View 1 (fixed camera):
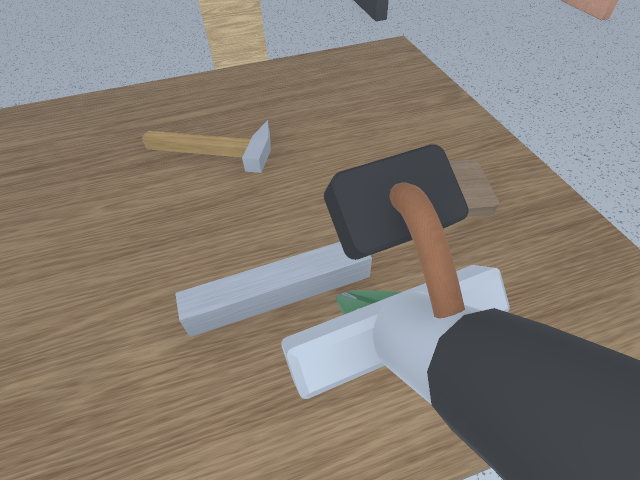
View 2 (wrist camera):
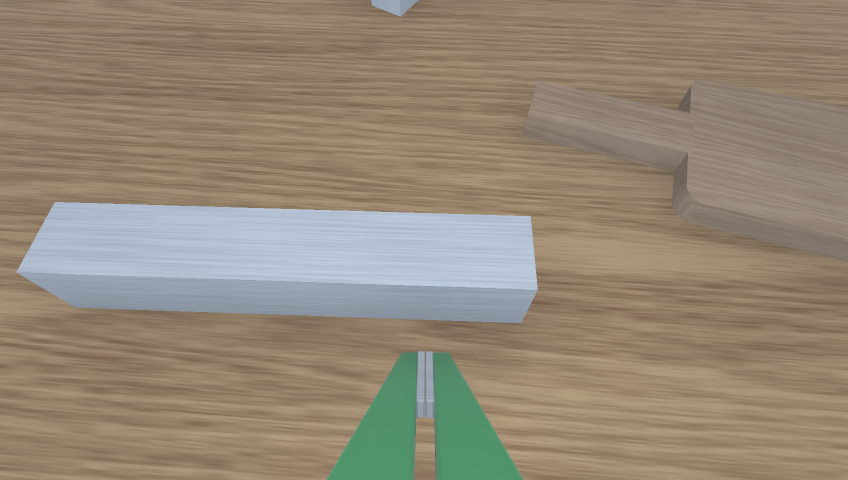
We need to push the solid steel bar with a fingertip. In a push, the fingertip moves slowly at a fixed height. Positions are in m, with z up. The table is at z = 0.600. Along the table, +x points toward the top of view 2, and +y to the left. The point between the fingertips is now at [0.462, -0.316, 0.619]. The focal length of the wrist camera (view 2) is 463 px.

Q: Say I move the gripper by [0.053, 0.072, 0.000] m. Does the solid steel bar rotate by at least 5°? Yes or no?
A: No

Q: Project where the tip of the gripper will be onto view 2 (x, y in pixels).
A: [244, 227]

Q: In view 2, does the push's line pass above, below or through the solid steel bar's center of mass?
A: Through it
